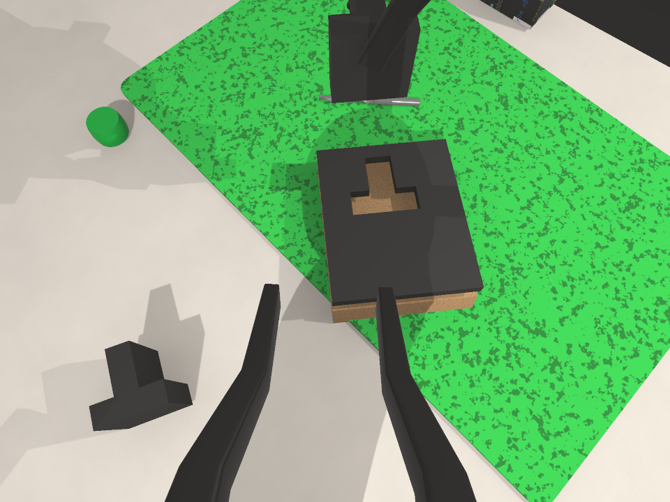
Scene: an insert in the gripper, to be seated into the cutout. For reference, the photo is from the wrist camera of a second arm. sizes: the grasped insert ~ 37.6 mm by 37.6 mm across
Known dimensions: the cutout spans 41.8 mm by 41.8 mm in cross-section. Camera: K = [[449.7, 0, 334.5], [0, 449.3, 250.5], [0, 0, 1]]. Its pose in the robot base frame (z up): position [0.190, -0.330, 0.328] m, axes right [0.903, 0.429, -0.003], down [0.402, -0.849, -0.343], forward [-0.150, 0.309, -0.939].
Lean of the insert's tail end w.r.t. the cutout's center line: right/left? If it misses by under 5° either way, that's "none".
none
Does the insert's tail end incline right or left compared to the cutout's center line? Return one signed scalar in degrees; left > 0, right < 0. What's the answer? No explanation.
-1
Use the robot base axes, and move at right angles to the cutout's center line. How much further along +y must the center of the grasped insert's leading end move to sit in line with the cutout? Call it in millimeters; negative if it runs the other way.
-13.6
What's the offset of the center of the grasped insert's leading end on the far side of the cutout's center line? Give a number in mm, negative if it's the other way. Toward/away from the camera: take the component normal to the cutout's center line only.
+19.9
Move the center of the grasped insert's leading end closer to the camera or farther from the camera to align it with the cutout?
closer
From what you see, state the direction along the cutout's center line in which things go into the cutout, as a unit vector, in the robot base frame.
[0.04, -0.07, -1.00]
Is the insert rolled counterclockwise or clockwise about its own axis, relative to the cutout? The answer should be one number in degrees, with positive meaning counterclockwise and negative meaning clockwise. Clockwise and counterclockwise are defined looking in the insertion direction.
0
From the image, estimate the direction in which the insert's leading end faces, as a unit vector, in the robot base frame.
[0.02, -0.04, -1.00]
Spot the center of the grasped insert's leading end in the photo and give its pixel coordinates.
(364, 71)
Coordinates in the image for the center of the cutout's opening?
(382, 183)
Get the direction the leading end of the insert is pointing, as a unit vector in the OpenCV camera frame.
[0.01, 0.38, 0.92]
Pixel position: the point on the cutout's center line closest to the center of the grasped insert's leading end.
(393, 103)
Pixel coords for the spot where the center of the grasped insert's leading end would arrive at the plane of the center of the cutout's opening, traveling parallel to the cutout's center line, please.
(359, 155)
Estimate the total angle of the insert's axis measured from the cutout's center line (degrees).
3
